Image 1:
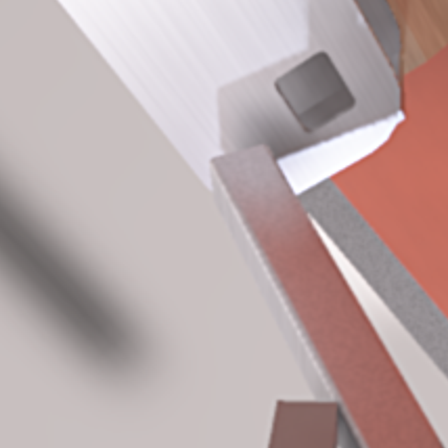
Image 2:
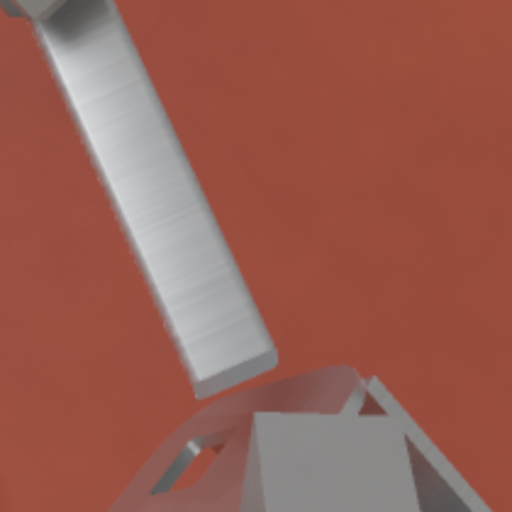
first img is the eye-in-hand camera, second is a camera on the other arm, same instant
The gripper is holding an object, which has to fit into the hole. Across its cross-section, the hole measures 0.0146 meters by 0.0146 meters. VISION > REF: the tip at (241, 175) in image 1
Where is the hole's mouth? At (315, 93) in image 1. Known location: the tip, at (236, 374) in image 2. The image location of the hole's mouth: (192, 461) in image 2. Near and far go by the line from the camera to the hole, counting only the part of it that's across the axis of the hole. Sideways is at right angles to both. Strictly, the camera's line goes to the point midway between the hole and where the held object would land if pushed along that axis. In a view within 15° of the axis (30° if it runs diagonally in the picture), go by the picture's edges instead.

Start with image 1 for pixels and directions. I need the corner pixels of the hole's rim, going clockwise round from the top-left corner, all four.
(271, 82), (324, 47), (358, 104), (307, 135)
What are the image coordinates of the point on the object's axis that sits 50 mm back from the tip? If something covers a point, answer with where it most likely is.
(329, 337)
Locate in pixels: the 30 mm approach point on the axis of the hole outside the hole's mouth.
(302, 146)
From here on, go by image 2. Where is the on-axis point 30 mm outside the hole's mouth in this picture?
(78, 335)
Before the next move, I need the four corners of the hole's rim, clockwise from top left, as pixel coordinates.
(191, 438), (239, 426), (193, 486), (146, 496)
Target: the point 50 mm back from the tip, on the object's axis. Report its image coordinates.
(114, 109)
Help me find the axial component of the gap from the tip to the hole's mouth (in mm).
11.8 mm
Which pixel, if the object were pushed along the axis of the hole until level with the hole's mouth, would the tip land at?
(282, 427)
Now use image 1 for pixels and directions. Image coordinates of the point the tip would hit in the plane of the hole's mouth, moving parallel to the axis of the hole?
(249, 154)
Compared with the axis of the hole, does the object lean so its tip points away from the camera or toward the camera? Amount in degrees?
toward, 7°
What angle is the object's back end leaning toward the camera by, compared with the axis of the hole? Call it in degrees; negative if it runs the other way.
-7
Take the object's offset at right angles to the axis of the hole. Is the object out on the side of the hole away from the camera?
Yes
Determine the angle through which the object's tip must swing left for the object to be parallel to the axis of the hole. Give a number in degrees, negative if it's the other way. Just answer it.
-33
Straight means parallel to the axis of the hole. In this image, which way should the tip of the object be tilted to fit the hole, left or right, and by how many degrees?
Right, 33 degrees
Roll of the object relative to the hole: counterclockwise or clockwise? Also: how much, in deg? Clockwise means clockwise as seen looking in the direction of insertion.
clockwise, 32°
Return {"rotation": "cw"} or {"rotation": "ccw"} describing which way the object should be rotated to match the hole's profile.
{"rotation": "ccw"}
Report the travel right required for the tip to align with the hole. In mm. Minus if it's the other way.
10.3
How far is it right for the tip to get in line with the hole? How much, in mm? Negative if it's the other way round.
10.3
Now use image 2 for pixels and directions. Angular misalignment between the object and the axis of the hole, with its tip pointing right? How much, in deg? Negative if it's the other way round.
-17
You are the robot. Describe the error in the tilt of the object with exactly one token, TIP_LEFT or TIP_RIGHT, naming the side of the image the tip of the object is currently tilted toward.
TIP_LEFT
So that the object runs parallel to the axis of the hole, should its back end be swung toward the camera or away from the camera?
toward
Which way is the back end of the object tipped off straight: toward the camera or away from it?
The back end is tipped away from the camera.
